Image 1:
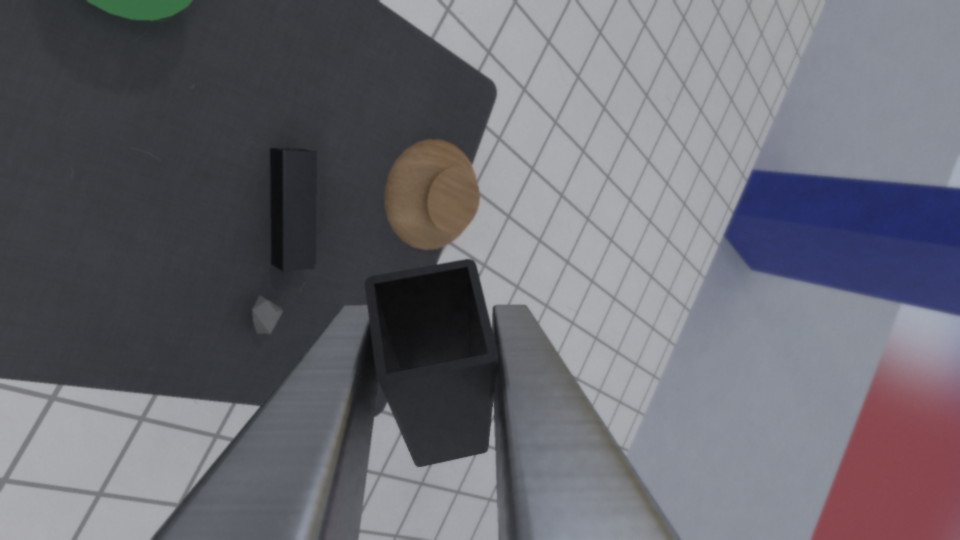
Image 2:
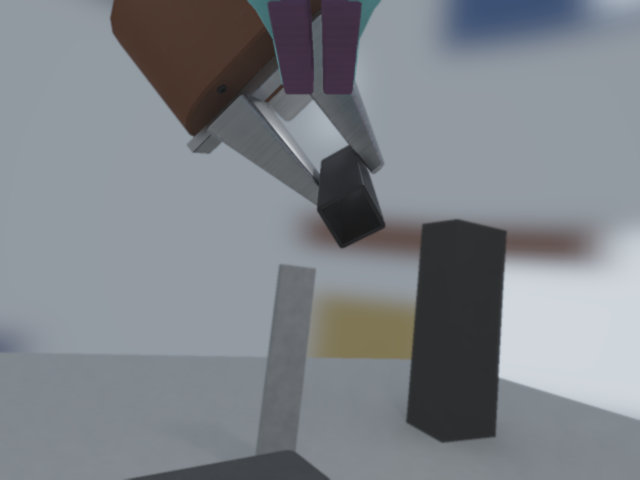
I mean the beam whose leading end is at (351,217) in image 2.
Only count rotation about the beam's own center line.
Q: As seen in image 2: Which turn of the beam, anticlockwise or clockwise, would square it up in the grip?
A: Anticlockwise
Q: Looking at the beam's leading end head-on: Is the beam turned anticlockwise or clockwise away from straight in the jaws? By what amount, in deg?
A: Clockwise, 11°
